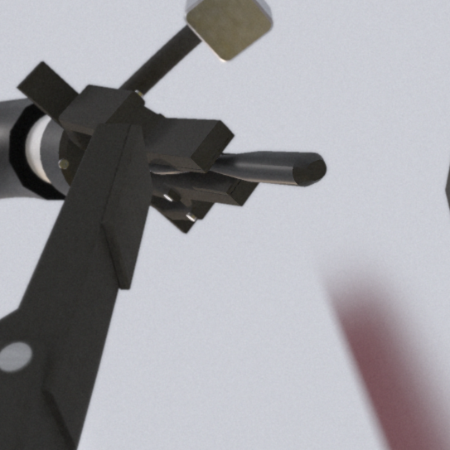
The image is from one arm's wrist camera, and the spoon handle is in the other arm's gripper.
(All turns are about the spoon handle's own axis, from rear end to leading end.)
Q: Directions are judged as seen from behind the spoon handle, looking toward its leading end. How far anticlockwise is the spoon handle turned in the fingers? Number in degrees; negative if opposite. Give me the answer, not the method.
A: +32

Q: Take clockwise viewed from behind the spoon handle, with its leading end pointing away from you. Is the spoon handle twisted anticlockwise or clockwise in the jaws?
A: Anticlockwise

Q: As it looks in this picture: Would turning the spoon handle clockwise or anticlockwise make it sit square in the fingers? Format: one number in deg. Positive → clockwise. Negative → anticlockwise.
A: -32
